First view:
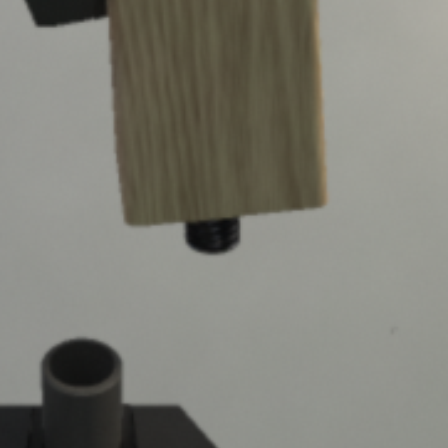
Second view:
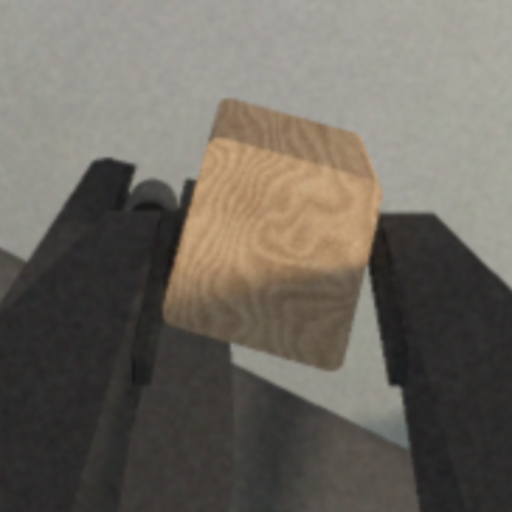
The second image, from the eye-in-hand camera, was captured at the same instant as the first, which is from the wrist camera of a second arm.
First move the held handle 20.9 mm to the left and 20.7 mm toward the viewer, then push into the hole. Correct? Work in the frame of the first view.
No. Tilt the held handle's tail end 6° to the right and 2° away from the viewer, pivoting on its leading end. Then make that move, and push it straight in.
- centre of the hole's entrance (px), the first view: (81, 363)
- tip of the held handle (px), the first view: (212, 240)
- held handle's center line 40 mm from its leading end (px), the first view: (201, 20)
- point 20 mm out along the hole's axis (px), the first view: (81, 254)
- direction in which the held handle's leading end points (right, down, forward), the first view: [0.12, 0.92, 0.38]
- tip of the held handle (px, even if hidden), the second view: (272, 179)
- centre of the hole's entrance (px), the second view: (148, 225)
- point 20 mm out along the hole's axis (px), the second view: (144, 247)
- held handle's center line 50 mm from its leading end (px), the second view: (273, 234)
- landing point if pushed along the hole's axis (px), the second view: (267, 171)
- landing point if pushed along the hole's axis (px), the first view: (208, 295)
